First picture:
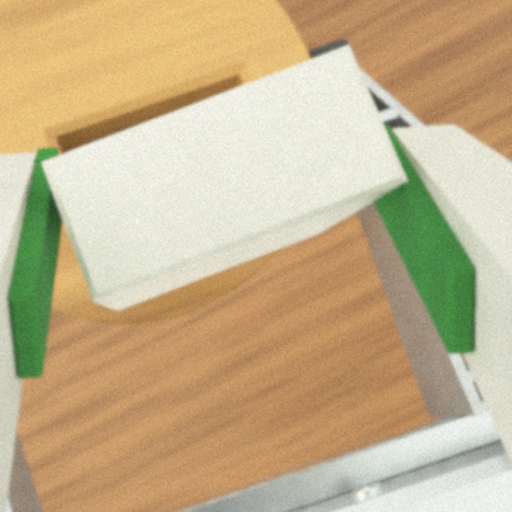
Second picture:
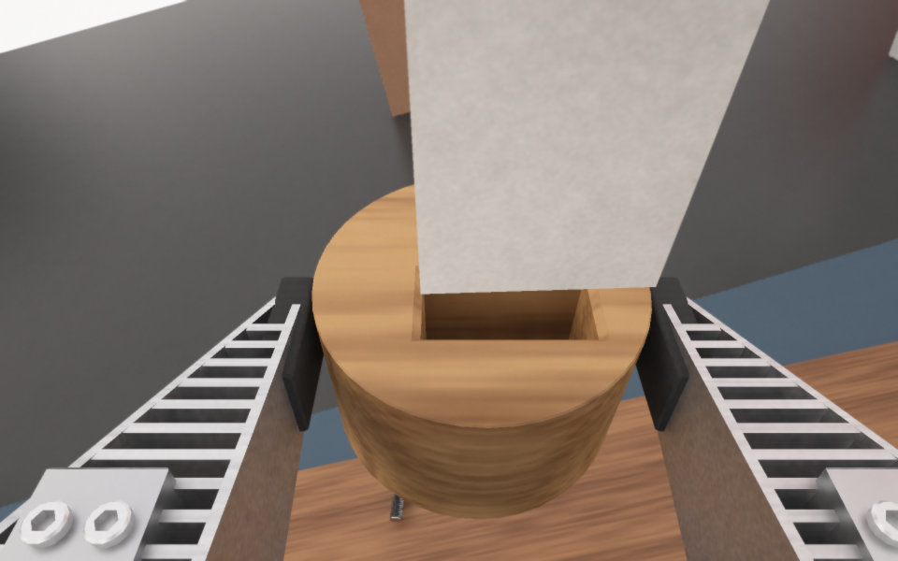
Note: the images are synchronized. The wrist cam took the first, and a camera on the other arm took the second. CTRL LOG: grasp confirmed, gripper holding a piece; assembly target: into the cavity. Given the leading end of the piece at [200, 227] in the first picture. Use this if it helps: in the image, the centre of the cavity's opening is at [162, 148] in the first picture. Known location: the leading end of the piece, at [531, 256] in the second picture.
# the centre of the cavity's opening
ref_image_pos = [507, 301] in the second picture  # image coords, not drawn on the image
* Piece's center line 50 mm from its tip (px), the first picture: [214, 191]
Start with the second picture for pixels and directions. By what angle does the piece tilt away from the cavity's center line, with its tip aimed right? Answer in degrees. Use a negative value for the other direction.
0
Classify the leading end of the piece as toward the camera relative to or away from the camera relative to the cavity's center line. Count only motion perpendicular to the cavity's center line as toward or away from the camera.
Toward
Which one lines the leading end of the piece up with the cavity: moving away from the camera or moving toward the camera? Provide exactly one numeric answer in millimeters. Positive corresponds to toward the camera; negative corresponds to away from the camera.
-17
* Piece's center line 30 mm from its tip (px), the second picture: [560, 57]
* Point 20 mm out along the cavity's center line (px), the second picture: [515, 228]
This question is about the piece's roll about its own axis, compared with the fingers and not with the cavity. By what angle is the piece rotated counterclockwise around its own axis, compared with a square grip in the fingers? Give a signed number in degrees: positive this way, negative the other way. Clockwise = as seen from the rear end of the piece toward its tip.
17
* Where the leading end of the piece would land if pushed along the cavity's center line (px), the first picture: [195, 241]
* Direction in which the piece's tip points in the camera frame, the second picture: [0.00, 0.68, 0.74]
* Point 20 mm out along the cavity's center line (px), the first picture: [162, 130]
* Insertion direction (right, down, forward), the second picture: [0.00, 0.68, 0.73]
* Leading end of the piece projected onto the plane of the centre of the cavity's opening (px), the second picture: [514, 372]
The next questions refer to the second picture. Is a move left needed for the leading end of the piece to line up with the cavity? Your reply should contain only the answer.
Yes
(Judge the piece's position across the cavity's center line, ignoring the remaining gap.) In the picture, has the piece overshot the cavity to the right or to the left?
It has overshot to the right.
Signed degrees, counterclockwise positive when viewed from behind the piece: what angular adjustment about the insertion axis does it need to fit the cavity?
-2
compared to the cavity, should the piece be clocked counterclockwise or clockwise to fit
clockwise
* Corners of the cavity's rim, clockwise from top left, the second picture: [422, 270], [586, 270], [600, 334], [420, 334]
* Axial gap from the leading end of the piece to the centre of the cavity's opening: 30 mm
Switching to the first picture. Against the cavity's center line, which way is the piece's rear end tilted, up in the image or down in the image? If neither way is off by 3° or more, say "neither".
neither
